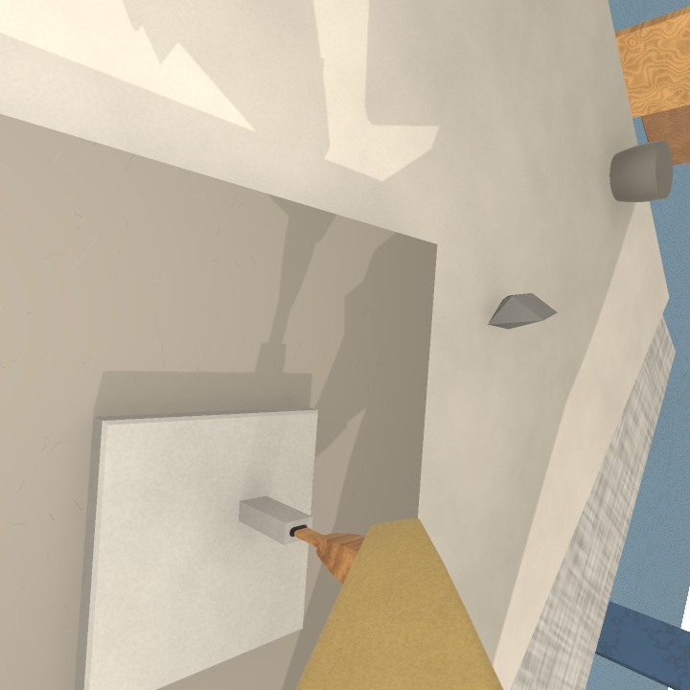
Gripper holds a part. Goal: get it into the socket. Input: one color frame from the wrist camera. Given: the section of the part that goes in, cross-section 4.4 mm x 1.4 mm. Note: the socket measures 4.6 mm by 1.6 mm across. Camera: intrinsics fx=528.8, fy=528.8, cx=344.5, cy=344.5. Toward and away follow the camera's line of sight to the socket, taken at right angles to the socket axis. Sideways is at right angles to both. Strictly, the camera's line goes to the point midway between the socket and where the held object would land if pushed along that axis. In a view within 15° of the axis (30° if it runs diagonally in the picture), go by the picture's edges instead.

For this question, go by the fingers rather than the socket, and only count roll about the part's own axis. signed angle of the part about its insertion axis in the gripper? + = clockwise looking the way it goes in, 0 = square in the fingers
+24°
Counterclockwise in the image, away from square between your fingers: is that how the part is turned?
No
